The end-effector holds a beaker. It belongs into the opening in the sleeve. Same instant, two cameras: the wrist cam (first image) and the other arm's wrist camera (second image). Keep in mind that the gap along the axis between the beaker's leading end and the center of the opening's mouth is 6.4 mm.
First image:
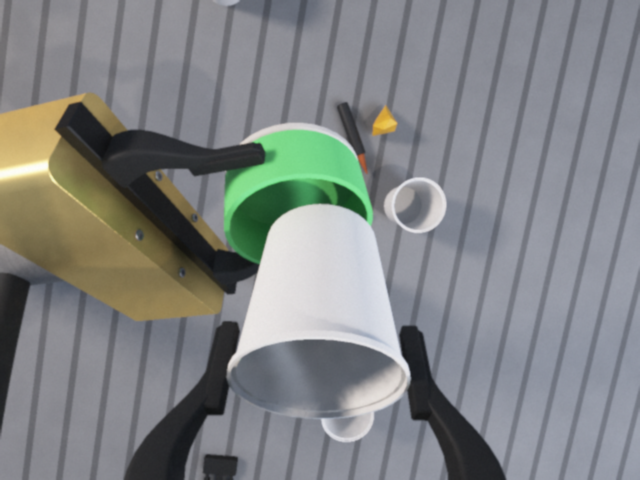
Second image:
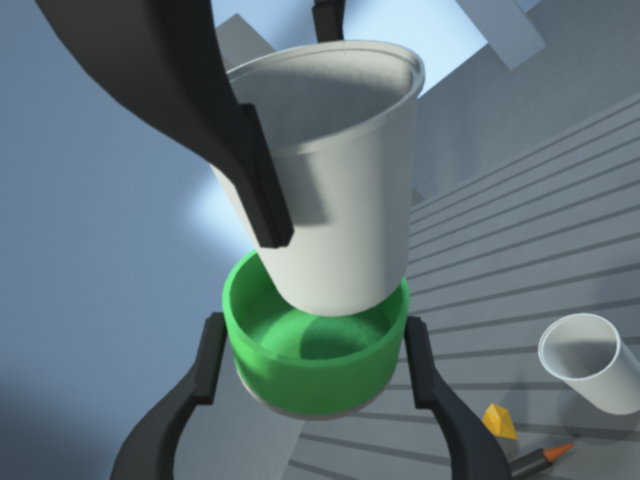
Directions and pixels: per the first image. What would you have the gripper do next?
Swing the beaker's rear end 8.1 deg right and 9.6 deg away from the camera, pivoting on its leading end. Shift the beaker 8.0 mm left and 6.5 mm toward the camera. Then guide it straight in.
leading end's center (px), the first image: (321, 246)
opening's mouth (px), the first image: (299, 228)
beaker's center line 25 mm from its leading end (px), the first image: (320, 292)
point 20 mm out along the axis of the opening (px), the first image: (305, 267)
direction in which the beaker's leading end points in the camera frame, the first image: [0.02, -0.70, 0.71]
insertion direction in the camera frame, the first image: [-0.13, -0.80, 0.59]
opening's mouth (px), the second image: (316, 286)
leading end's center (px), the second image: (338, 259)
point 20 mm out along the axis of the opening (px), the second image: (315, 240)
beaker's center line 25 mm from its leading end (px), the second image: (326, 204)
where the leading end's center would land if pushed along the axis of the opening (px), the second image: (338, 273)
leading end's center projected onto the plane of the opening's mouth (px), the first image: (319, 234)
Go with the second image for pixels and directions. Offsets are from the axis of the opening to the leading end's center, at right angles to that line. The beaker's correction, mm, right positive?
-7.7 mm
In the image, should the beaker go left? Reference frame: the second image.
Yes
